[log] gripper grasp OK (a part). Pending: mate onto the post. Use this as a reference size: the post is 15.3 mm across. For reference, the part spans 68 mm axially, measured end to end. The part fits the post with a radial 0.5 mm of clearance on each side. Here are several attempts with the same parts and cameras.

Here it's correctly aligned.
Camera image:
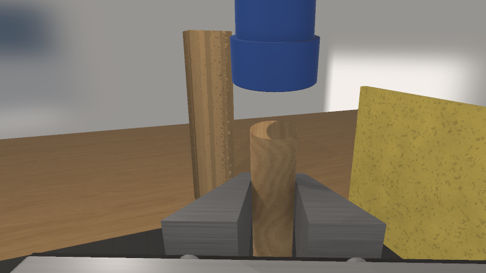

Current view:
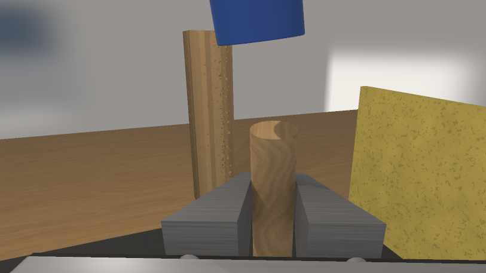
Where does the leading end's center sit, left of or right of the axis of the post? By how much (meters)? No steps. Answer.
Left, 0.004 m
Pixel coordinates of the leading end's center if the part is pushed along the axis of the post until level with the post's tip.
(261, 127)
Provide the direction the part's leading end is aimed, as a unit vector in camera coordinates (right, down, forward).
[0.12, 0.92, 0.36]
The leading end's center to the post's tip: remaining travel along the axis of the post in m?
0.027 m

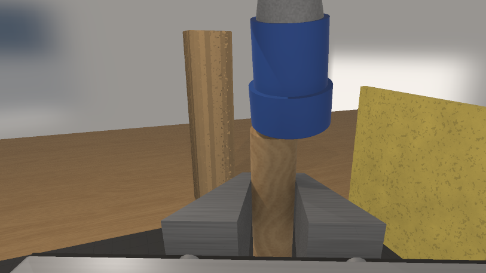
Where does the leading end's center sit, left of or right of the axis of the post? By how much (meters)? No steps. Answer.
Right, 0.005 m
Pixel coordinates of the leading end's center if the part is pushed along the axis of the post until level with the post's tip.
(290, 128)
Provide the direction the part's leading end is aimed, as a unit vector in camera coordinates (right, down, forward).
[0.05, 0.86, 0.51]
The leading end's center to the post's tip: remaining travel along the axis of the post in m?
0.003 m

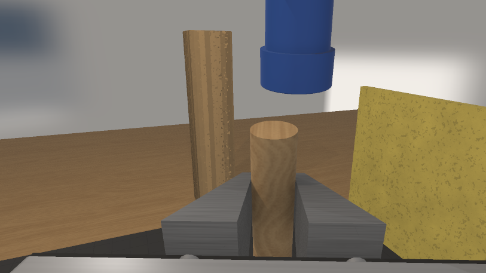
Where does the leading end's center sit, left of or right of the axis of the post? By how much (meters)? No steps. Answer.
Right, 0.007 m
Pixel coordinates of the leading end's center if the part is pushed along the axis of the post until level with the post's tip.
(294, 111)
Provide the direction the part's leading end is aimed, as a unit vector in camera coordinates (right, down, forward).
[0.00, 0.89, 0.45]
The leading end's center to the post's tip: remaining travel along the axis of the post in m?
0.010 m

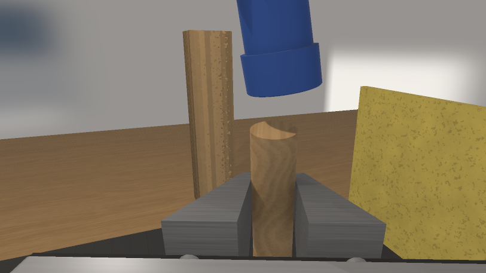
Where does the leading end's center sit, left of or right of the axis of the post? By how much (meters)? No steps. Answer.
Right, 0.003 m
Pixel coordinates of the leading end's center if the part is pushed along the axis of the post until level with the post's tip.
(283, 118)
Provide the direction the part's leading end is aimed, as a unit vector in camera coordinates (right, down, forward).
[0.15, 0.92, 0.36]
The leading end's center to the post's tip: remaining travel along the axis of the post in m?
0.011 m
